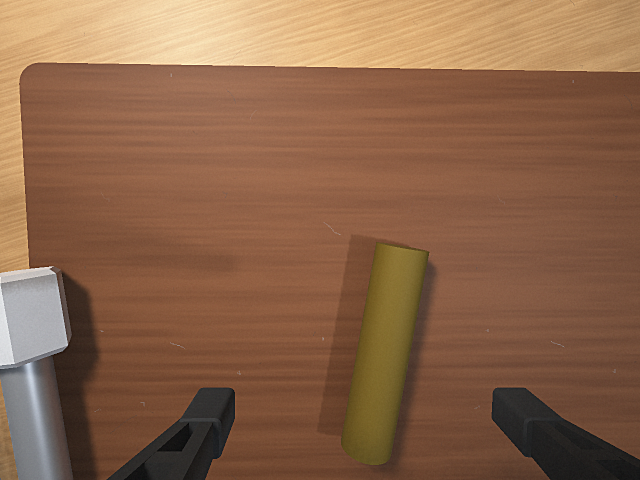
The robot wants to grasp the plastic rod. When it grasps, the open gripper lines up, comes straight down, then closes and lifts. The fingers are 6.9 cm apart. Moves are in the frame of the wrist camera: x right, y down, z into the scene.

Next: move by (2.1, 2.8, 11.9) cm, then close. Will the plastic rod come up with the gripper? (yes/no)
yes

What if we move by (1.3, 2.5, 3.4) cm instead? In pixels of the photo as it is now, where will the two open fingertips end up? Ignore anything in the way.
(293, 429) and (481, 428)

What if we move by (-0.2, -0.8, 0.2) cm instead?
(231, 371) and (481, 372)

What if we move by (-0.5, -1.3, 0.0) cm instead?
(216, 356) and (472, 356)
